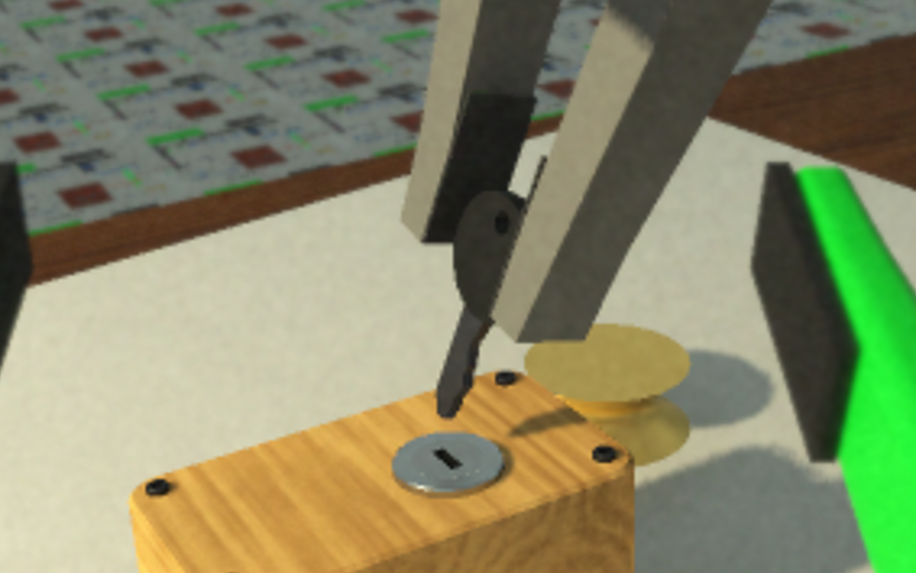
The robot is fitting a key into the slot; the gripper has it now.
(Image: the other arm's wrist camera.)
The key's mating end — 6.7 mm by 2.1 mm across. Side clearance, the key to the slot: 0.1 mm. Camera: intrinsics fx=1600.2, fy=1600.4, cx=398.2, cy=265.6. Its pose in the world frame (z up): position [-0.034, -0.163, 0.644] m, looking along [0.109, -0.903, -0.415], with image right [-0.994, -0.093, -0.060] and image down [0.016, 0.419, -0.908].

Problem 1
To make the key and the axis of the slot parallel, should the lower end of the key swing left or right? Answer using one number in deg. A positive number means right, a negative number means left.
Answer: 19
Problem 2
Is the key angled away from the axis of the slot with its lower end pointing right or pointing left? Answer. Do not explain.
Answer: Left
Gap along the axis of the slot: 7 mm
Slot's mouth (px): (447, 459)
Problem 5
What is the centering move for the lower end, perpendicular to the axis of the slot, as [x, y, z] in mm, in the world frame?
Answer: [-0.3, 2.9, 0.0]
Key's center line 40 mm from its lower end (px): (513, 210)
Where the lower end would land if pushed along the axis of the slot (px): (447, 450)
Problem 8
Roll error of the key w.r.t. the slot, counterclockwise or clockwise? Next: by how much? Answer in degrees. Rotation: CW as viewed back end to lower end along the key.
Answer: Hard to tell from this view: somewhere between 20 deg clockwise and 17 deg counterclockwise. I'd look again from closer, or from another side.
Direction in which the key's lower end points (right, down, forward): [-0.26, 0.86, 0.43]
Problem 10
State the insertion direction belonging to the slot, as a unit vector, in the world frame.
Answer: [0.00, 0.00, -1.00]
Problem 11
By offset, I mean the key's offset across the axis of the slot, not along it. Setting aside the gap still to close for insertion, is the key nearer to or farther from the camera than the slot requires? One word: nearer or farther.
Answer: farther
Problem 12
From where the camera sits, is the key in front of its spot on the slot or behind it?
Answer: behind
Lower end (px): (445, 416)
